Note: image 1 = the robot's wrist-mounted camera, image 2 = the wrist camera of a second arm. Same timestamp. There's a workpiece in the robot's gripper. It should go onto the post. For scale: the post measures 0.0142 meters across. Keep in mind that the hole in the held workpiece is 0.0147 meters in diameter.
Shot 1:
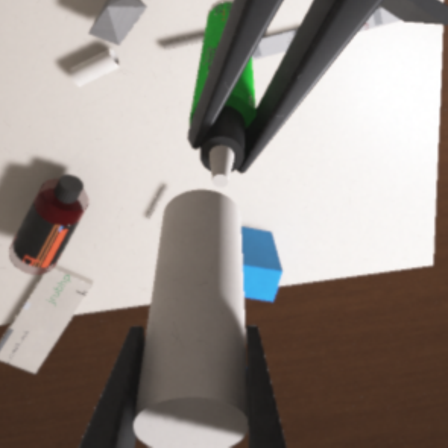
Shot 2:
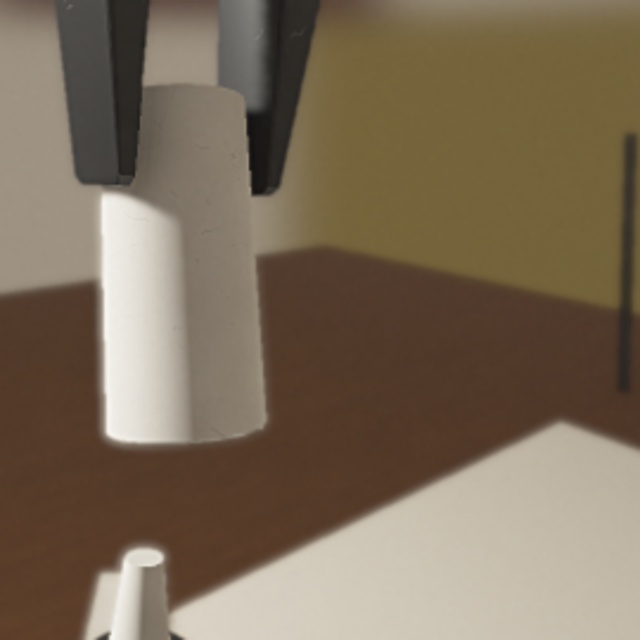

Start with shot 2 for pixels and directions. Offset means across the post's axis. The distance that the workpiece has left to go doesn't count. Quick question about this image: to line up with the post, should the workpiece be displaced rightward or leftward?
It should be displaced leftward.
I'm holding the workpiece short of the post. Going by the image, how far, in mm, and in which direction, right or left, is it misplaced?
4 mm, right
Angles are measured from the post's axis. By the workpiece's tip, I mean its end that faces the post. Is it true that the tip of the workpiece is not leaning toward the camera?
No
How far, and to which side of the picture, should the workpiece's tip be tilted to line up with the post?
5° to the left
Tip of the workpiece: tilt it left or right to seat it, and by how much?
Left by 5°
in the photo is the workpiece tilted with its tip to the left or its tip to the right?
right
